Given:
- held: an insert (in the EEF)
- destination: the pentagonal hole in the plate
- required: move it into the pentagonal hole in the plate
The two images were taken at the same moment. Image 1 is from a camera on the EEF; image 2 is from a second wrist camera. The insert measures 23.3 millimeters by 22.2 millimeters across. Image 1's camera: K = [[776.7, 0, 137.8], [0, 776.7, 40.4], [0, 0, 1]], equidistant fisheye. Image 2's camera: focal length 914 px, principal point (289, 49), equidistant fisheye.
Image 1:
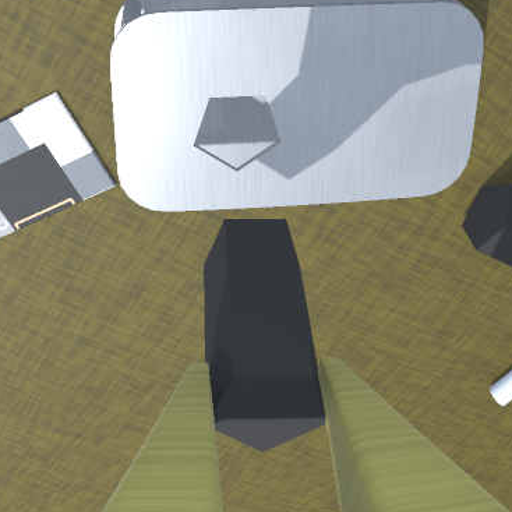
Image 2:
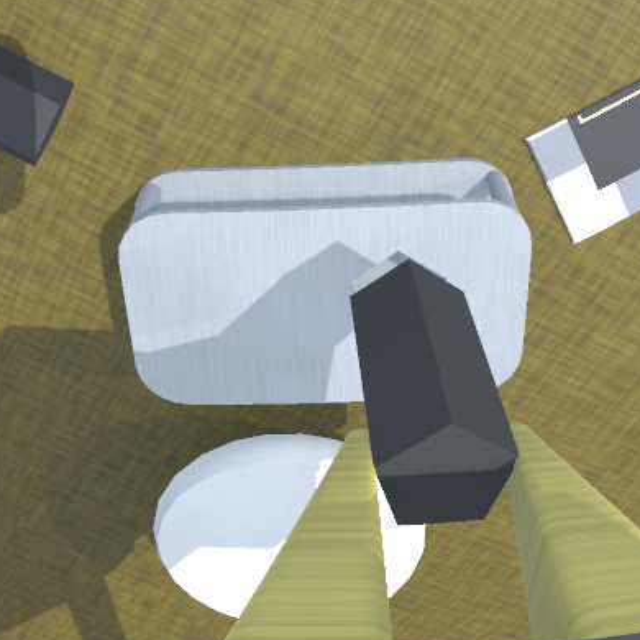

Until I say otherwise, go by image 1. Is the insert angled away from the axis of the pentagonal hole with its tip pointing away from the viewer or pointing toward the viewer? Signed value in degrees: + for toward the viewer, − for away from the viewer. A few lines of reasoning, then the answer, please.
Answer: If it were straight, the insert would be seen about 36° from end-on
It's seen about 37° from end-on
Its tail end leans 37 - 36 = 1° away from the viewer, so its tip points toward the viewer
Final answer: +1

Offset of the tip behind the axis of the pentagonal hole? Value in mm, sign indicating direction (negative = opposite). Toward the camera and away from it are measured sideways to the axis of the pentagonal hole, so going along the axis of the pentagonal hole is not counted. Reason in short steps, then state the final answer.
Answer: Image 1: tip at (252, 252), pentagonal hole at (237, 131)
Image 2: tip at (406, 309), pentagonal hole at (397, 294)
Let g be the gap along the axis, d the offset away from image 1's camera, and s the offset to the right in image 1
s ≈ -2.0 mm
In image 1 it looks 29.4 mm out along the axis: 0.46 g + 0.89 d + 0.01 s = 29.4
In image 2 it looks 3.5 mm out along the axis: 0.56 g - 0.83 d + 0.04 s = 3.5
Solving: g = 31.4 mm, d = 16.8 mm
Final answer: +16.8

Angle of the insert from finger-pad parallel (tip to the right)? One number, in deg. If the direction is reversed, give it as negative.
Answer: +2

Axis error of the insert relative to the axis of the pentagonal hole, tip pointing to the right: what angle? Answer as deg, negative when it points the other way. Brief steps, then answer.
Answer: Tip at (252, 252)
50 mm back along its center line: (268, 408)
If it were straight, that would be at (279, 404)
The difference has a component of 11.5 px to the left
At about 5.35 px/mm, that's 11.5 / 5.35 = 2.1 mm
Its tail end leans asin(2.1 / 50) = 2° that way, so its tip points to the right
Final answer: +2
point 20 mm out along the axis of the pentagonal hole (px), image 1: (245, 168)
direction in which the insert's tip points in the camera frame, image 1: [0.06, -0.37, 0.93]
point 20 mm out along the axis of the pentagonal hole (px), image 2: (405, 342)
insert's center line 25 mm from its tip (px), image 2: (423, 383)
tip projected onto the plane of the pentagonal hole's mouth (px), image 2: (394, 234)
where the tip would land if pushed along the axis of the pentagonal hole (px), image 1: (240, 185)

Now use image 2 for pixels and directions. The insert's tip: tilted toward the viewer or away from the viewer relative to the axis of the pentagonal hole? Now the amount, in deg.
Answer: 1° away
